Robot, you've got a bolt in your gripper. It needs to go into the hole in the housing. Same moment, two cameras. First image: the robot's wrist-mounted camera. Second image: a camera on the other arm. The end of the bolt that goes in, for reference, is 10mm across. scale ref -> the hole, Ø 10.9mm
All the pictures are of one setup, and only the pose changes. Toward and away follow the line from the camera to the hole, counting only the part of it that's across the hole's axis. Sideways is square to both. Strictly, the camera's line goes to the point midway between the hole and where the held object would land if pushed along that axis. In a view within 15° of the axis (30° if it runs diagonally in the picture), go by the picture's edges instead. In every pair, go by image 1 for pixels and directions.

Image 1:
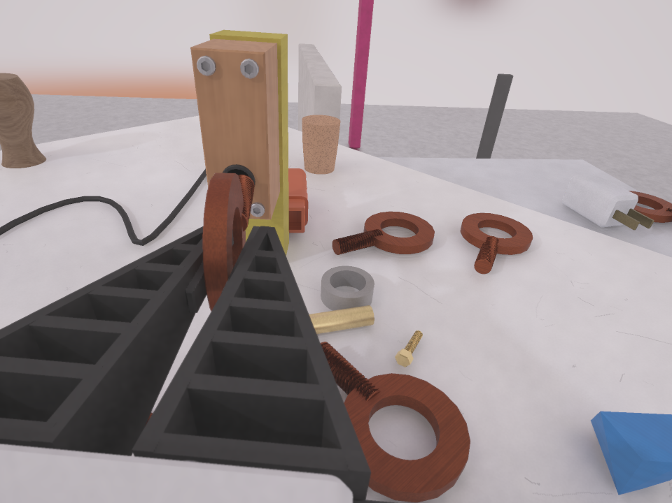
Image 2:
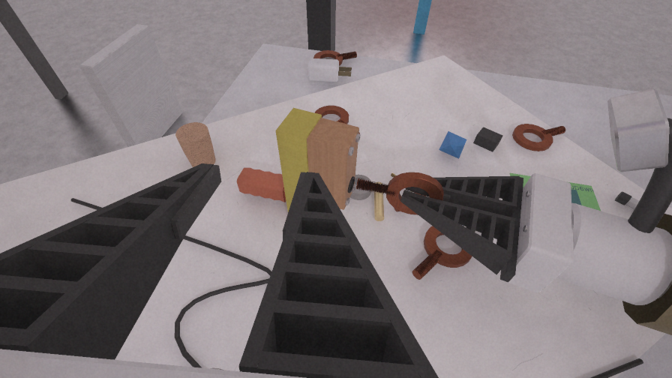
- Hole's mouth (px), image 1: (237, 181)
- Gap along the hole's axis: 3.4 mm

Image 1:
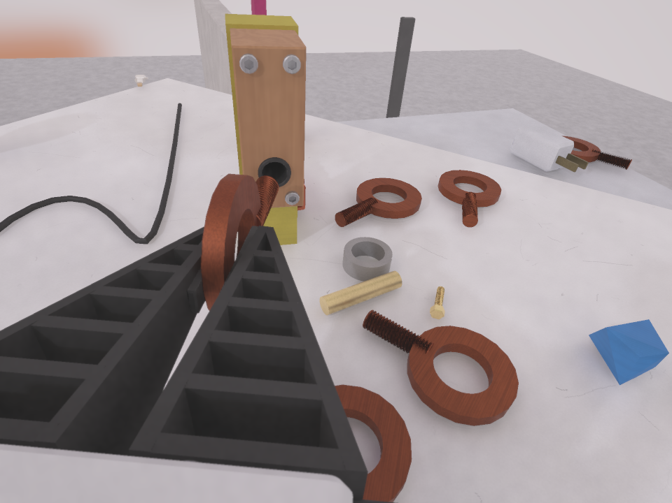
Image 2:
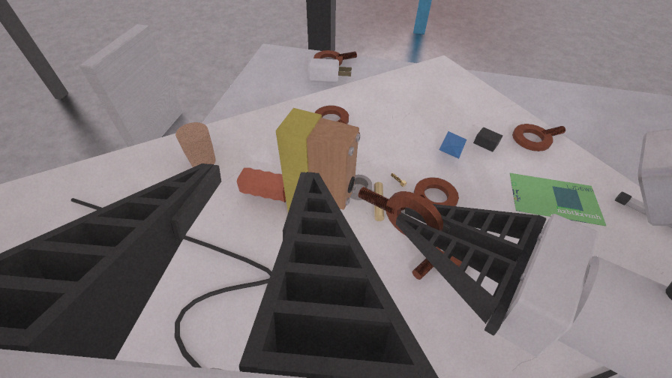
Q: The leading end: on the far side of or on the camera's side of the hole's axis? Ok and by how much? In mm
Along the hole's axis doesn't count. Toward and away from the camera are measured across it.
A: 0.1 mm to the far side
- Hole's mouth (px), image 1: (274, 174)
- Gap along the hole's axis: 9.2 mm
